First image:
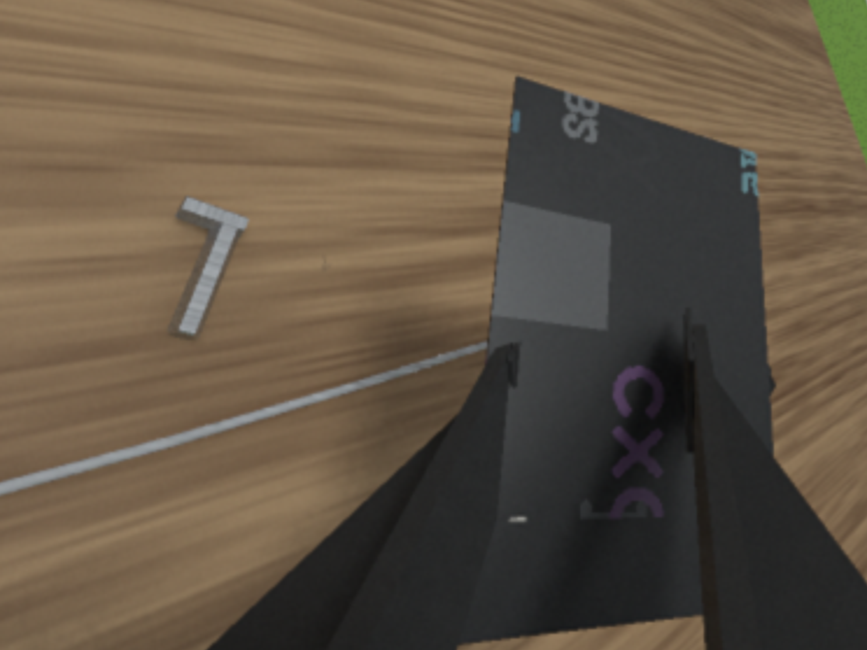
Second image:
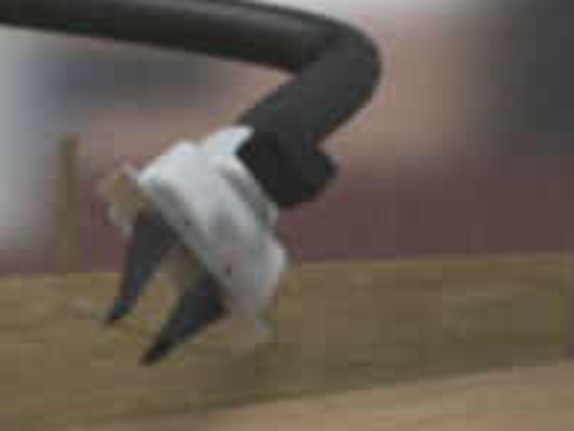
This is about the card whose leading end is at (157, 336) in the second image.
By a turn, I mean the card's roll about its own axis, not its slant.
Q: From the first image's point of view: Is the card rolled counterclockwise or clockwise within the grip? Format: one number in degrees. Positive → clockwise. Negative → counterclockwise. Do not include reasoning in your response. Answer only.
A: 32

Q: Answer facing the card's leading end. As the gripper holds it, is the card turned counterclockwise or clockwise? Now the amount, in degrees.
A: counterclockwise, 32°
